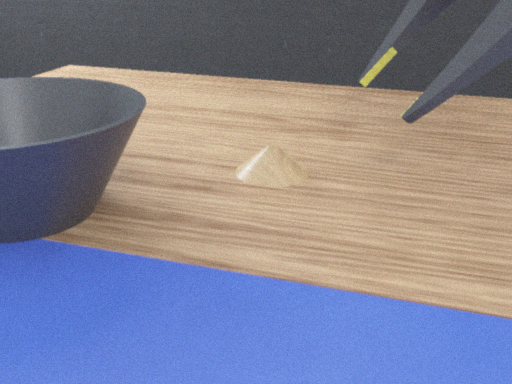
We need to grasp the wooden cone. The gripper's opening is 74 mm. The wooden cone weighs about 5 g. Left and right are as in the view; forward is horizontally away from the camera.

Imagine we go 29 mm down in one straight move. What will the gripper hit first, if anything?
Nothing
